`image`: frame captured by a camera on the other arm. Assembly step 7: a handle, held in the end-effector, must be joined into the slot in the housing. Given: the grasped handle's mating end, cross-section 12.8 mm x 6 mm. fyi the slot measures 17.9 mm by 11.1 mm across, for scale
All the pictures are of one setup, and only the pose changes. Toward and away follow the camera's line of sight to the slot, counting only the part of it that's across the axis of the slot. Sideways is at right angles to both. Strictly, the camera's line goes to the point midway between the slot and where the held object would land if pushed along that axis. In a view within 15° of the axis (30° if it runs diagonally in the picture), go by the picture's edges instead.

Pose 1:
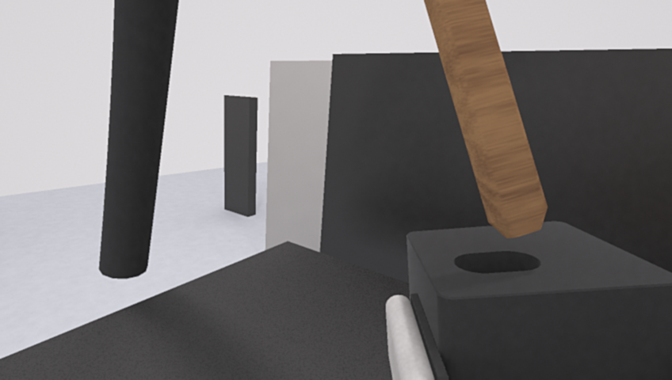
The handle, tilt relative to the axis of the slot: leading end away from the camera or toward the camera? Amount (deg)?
6.9° toward
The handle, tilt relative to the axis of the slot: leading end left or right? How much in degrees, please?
15.1° right
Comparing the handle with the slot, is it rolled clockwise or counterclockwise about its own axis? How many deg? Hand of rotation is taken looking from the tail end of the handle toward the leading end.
13.3° counterclockwise
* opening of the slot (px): (495, 261)
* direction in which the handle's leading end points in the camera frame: [0.27, 0.96, -0.03]

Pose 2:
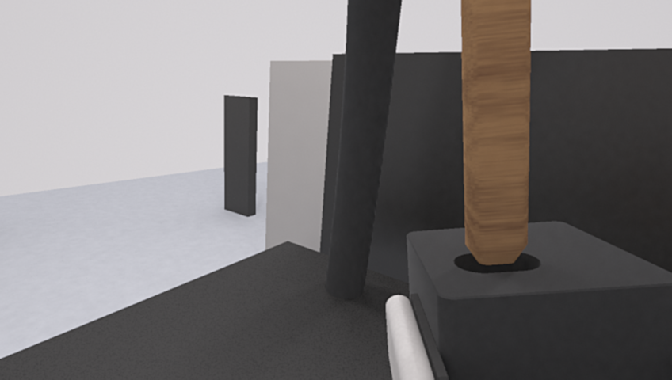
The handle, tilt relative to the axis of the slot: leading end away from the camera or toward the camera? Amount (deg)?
0.0°
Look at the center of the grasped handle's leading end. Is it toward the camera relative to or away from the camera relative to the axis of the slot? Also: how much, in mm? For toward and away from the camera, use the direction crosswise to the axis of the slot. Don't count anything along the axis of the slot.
0.0 mm
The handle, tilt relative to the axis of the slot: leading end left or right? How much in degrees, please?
0.0°
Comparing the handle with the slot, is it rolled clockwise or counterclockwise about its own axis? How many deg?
0.0°
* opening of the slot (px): (495, 261)
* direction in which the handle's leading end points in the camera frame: [0.09, 0.98, 0.19]

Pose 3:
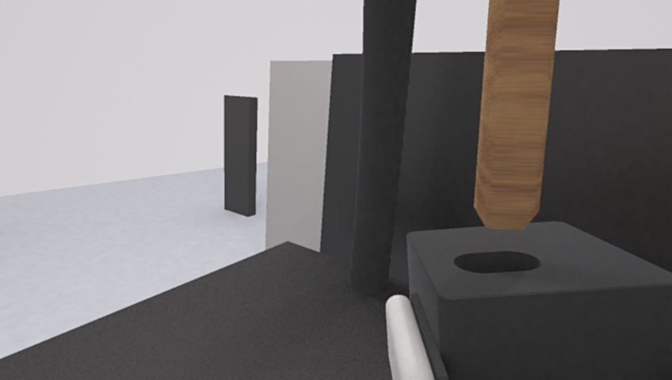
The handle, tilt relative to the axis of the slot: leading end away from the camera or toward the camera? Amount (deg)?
5.2° toward
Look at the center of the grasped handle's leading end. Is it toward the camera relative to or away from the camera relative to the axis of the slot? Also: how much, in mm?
0.9 mm toward
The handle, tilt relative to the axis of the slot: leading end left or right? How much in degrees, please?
4.2° left
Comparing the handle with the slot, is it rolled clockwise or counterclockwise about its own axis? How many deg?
1.7° clockwise
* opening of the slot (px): (495, 261)
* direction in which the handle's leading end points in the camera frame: [-0.02, 0.99, 0.14]

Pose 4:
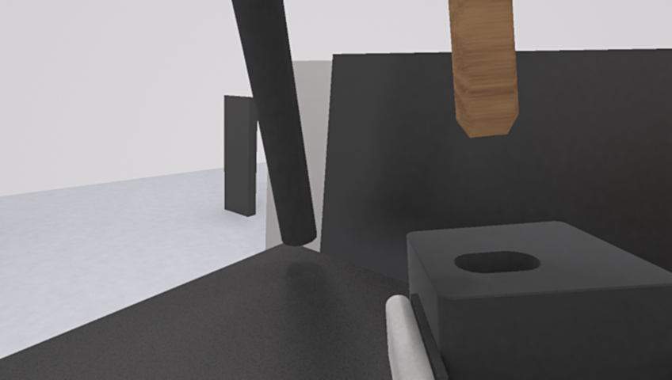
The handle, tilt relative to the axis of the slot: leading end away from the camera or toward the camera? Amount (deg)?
5.7° toward
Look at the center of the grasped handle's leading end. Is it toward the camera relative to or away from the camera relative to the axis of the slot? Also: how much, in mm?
2.9 mm away
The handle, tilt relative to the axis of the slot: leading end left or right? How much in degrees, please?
3.1° right
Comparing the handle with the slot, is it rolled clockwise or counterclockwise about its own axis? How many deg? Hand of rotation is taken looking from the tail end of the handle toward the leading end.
3.1° counterclockwise
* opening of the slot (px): (495, 261)
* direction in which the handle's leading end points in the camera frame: [0.10, 0.99, 0.08]

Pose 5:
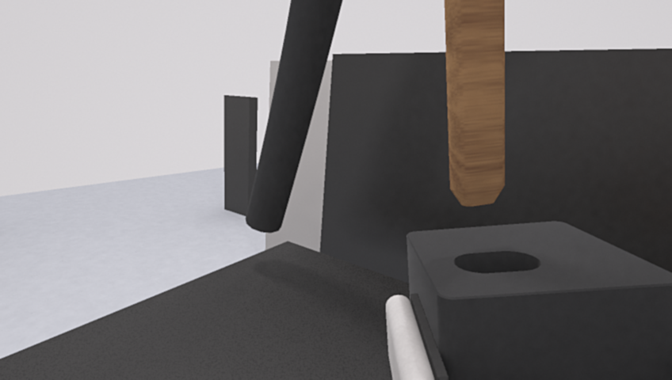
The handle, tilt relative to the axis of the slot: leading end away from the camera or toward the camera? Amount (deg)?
0.3° away
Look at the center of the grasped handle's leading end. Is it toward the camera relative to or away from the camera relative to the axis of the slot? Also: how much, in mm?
6.8 mm away
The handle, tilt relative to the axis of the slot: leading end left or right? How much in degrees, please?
0.3° right
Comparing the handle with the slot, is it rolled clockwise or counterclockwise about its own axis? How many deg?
11.8° counterclockwise
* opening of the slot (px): (495, 261)
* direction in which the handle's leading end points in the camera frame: [0.09, 0.98, 0.19]
